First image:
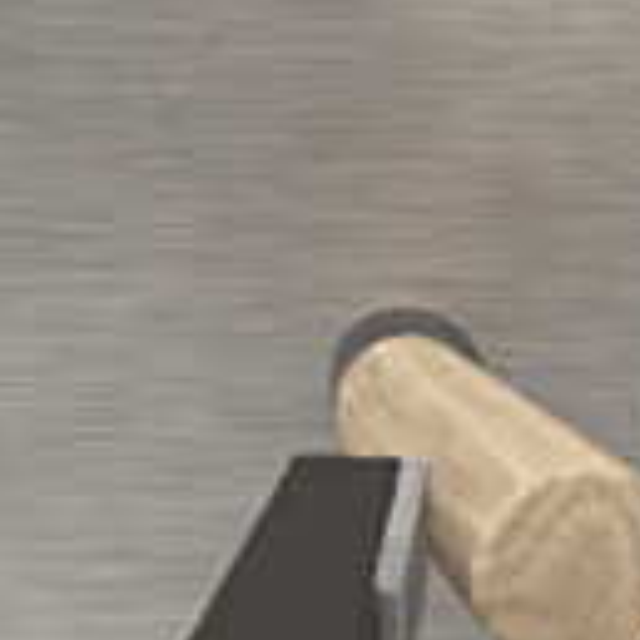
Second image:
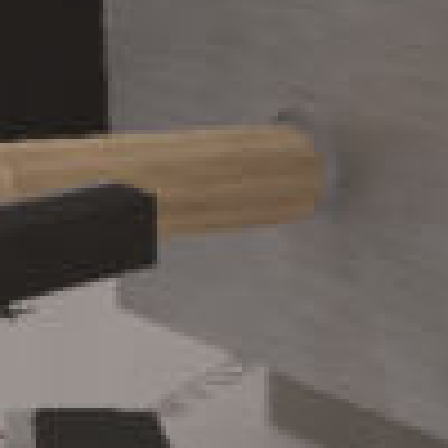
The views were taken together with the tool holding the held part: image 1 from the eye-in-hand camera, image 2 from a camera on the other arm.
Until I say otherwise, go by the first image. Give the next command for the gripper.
Tilt the held part's rear end 11° left and 13° away from the camera, pivoting on its leading end. Shift the held part 0.7 mm left and 1.2 mm toward the camera. Then push it straight in.
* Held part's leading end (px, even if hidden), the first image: (407, 406)
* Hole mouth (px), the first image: (406, 383)
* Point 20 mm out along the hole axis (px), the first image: (392, 446)
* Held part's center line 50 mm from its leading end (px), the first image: (506, 499)
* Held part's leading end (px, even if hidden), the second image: (284, 174)
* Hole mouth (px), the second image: (301, 161)
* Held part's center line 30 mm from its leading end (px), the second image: (172, 185)
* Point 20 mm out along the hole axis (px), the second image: (207, 185)
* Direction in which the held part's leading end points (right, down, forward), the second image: [0.68, -0.11, 0.72]
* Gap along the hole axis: 4.2 mm
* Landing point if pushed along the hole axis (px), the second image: (303, 170)
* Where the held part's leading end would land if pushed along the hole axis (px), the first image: (410, 394)
